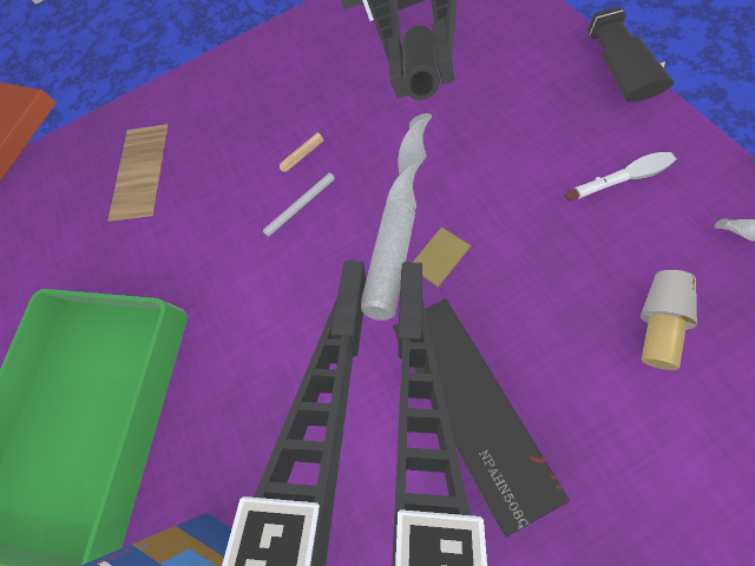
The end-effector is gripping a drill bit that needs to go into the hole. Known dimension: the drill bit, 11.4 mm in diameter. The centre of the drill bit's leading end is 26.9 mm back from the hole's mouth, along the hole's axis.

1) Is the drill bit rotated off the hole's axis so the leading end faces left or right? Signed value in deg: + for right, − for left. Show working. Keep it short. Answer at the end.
Leading end at [420, 120]
50 mm back along its center line: [401, 203]
If it were straight, that would be at [426, 204]
The difference has a component of 24.2 px left
At about 2.71 px/mm, that's 24.2 / 2.71 = 8.9 mm
Its back end leans asin(8.9 / 50) = 10° that way, so its leading end points right
Answer: 10
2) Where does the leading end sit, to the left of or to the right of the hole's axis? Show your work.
Leading end at [420, 120], hole at [421, 83]
Gap along the axis ≈ 26.9 mm
Pushed straight in, it lands at [417, 85]
Its miss has a component of 4.0 px left
Scale that way ≈ 2.13 px/mm
Offset = 4.0 / 2.13 = 1.9 mm
Answer: left
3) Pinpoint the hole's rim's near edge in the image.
[420, 71]
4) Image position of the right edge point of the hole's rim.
[434, 81]
